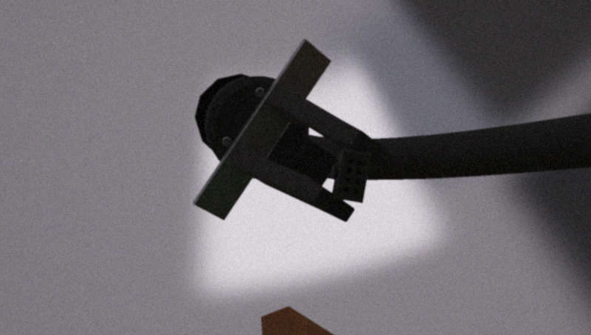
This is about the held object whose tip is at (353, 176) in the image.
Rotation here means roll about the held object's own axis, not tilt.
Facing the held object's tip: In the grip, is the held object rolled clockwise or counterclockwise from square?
Counterclockwise
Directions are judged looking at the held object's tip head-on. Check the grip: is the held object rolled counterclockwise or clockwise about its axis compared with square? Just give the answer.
Counterclockwise
